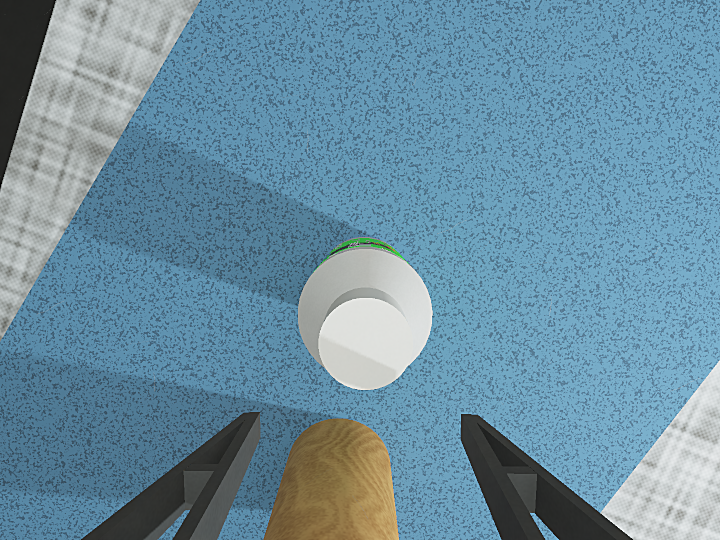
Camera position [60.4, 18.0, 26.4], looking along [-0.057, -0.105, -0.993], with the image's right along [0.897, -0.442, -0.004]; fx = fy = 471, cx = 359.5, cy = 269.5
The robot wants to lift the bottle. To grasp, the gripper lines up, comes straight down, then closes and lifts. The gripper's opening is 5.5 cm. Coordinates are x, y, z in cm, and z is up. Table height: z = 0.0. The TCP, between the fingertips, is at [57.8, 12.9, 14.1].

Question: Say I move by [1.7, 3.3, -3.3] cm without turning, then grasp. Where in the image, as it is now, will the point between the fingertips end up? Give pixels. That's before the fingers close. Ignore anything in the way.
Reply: [362, 274]

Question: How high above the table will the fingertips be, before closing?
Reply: 10.8 cm

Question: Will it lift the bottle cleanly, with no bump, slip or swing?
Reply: No.

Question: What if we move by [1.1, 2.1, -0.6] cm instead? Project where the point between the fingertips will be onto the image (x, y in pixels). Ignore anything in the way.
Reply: [363, 334]

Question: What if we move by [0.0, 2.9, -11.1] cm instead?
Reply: [335, 278]
